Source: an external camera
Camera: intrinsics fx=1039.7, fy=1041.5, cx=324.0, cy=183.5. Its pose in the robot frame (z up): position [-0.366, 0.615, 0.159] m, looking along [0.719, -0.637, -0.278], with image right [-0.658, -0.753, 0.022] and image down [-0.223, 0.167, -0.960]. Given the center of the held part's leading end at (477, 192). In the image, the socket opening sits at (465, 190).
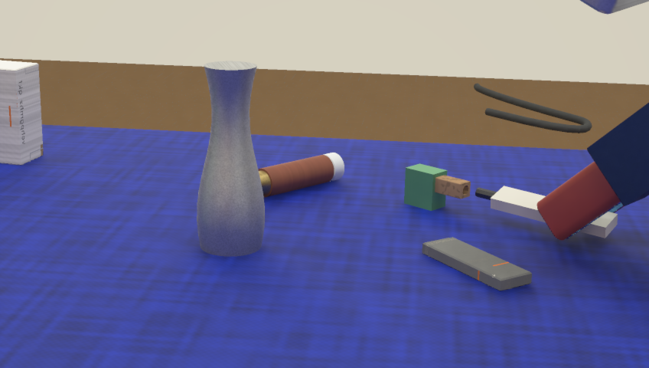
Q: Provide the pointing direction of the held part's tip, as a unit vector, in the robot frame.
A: [0.98, 0.21, 0.04]

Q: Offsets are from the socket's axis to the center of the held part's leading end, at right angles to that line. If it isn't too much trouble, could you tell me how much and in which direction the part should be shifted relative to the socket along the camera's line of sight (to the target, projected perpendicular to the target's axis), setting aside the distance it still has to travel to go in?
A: 3.8 mm toward the camera

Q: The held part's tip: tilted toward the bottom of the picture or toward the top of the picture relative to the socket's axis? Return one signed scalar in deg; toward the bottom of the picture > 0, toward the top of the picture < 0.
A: 0

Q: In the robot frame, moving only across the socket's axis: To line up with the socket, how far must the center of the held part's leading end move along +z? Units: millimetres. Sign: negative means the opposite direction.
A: 0.7

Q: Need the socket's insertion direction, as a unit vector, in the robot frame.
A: [0.99, 0.10, 0.00]

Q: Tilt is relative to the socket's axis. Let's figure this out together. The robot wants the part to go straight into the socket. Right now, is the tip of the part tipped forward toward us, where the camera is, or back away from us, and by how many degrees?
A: Forward toward us, 7 degrees.

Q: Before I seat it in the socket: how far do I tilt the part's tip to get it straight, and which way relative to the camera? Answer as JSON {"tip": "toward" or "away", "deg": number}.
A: {"tip": "away", "deg": 7}

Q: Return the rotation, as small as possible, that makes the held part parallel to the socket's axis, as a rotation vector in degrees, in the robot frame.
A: [0, 2, -6]

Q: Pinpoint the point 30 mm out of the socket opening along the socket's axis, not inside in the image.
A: (516, 203)

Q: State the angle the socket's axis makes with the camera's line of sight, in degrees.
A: 57°

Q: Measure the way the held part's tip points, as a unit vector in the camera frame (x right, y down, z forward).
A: [-0.80, -0.22, 0.56]

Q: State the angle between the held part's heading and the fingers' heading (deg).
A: 46°

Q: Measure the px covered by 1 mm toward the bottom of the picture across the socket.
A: 2.0

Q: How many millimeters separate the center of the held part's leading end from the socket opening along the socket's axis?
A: 4.5 mm

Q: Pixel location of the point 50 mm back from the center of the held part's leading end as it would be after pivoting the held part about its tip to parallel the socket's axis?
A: (565, 214)

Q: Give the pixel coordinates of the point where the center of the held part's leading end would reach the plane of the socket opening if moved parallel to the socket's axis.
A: (470, 190)
